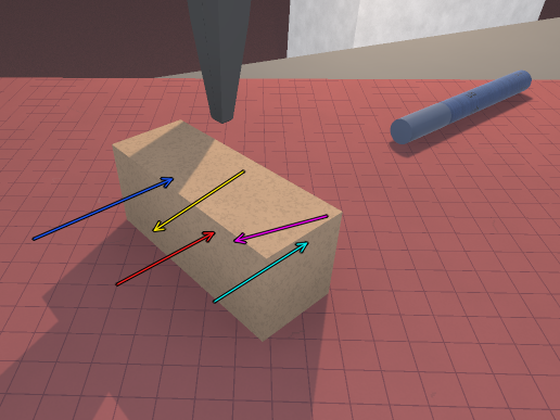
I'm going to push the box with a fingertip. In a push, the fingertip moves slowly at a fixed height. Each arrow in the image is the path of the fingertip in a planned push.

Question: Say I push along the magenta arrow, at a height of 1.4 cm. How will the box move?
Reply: It slides, and turns clockwise by about 10° (seen from above).
